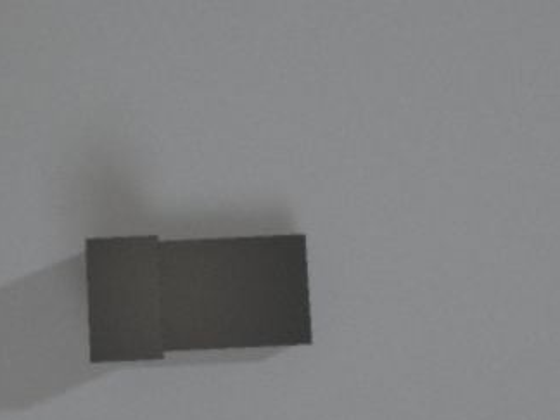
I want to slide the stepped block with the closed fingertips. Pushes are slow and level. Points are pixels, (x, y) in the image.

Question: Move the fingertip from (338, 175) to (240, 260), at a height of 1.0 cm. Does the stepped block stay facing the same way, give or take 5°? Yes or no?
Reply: No
